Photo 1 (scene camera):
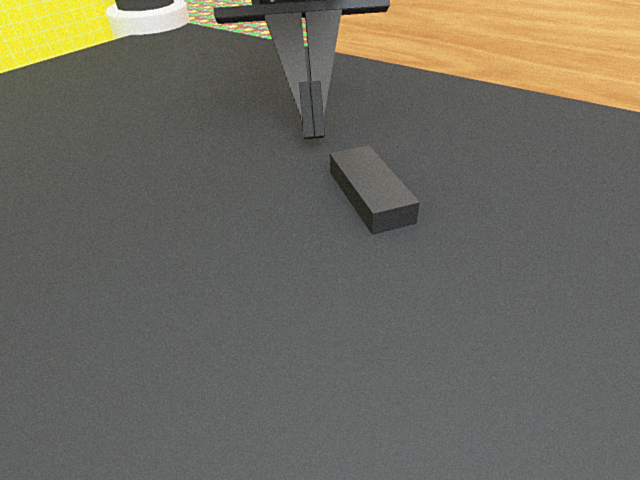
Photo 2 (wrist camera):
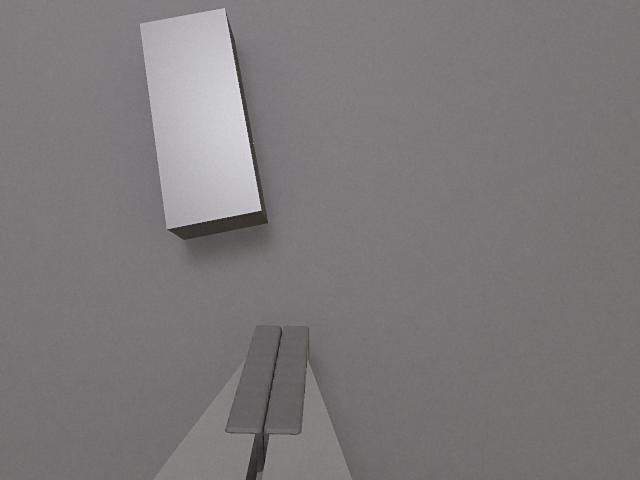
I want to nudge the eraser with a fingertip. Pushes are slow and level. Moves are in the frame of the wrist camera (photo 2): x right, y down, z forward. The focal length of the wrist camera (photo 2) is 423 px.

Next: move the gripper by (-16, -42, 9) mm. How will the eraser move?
It slides along with almost no turn.
